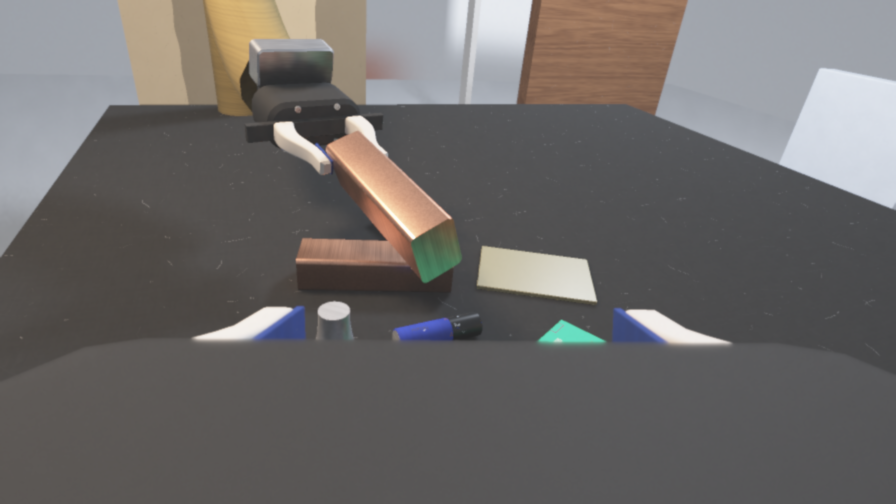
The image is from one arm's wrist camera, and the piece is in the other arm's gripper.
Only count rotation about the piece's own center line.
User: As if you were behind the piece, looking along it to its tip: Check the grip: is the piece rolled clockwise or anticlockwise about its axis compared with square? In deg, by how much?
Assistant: 22° clockwise
